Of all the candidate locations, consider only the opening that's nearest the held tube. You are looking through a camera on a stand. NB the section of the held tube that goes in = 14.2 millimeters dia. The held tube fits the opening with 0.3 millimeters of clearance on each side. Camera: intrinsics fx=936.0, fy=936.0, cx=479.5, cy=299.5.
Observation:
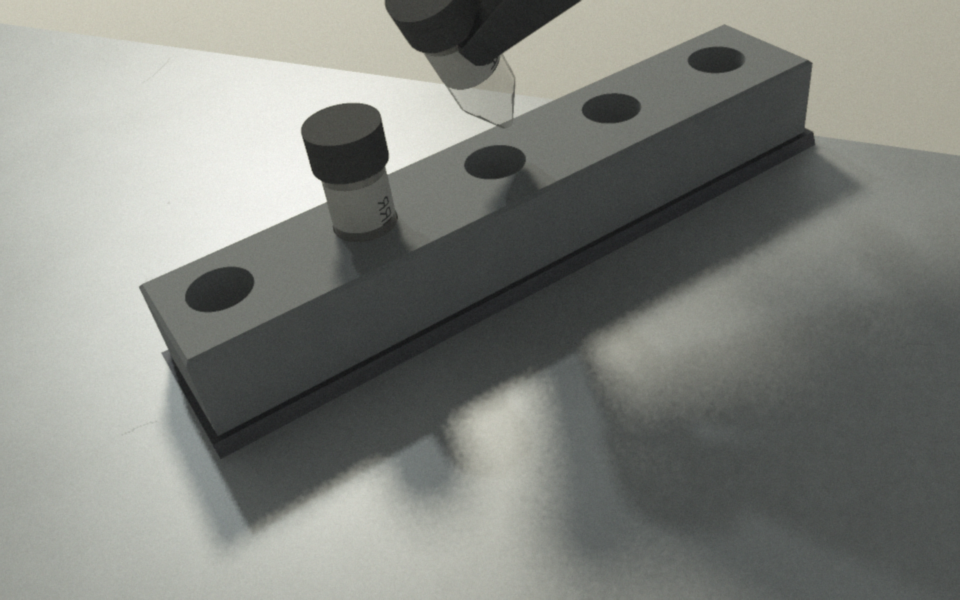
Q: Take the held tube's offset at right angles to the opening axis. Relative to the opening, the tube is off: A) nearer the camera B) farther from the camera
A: B
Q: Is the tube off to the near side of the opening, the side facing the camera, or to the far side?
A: far
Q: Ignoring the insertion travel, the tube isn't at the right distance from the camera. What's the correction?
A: Bring it closer to the camera.
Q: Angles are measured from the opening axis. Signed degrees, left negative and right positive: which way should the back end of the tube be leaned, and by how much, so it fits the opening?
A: +17°
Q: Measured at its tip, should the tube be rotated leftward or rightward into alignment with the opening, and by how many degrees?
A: Leftward, 17°
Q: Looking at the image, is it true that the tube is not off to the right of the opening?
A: No
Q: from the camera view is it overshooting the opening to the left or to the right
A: to the right
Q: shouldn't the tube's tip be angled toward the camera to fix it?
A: yes
